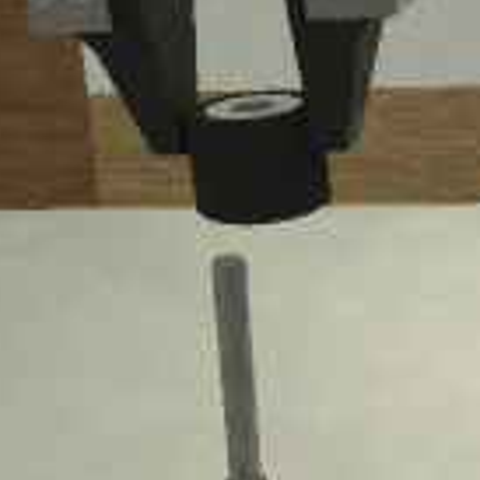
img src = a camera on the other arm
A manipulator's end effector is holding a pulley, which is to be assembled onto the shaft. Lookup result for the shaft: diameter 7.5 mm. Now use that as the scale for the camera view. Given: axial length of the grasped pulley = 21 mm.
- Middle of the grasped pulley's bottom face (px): [264, 204]
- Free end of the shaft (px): [228, 260]
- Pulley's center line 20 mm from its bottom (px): [253, 112]
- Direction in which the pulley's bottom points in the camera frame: [0.08, 0.92, 0.38]
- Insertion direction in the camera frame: [0.03, 0.93, 0.36]
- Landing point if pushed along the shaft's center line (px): [268, 257]
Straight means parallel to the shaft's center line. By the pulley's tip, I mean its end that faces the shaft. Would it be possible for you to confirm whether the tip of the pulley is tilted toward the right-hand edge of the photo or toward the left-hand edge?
It is tilted toward the right-hand edge.
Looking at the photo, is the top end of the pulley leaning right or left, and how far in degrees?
Left, 3°
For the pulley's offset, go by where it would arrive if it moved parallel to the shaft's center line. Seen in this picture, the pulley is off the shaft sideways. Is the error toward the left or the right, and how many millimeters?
Toward the right, 8.6 mm
